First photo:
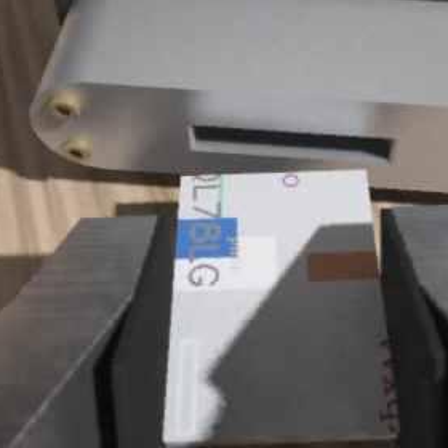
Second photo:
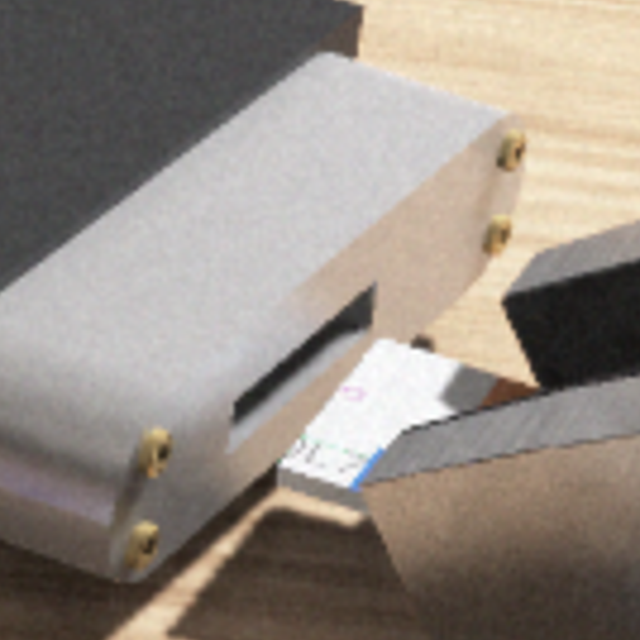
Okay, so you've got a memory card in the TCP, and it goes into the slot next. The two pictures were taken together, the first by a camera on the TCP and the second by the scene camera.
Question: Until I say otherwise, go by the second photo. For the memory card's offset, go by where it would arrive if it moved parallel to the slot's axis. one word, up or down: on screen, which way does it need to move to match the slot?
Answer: up

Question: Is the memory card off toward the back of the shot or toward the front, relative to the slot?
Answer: Toward the front

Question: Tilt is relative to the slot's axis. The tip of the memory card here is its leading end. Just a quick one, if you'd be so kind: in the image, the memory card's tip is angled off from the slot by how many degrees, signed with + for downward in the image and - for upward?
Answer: +1.6°

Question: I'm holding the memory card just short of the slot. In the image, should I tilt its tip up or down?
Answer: Up

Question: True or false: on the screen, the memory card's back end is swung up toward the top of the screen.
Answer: True

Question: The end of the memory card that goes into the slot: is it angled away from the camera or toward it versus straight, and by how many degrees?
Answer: Toward the camera, 5.8°

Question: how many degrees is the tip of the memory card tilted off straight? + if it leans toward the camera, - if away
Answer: +5.8°

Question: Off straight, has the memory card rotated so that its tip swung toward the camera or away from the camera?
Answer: Toward the camera
